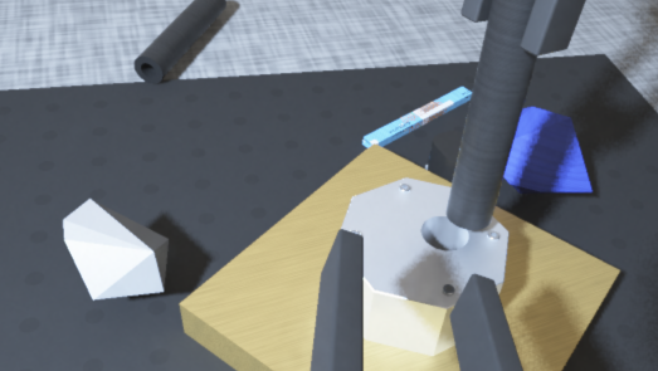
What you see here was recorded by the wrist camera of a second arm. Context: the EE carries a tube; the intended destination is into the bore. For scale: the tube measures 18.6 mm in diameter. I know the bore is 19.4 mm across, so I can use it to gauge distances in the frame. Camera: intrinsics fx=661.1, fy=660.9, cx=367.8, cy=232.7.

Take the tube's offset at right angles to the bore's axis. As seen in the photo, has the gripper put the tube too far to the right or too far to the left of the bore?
It has put it too far to the right.

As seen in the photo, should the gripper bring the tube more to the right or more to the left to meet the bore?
It should bring it more to the left.

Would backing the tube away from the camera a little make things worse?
Yes

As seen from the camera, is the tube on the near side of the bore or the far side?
far

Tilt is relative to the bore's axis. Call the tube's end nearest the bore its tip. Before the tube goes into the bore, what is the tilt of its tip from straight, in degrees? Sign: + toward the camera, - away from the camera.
+5.0°
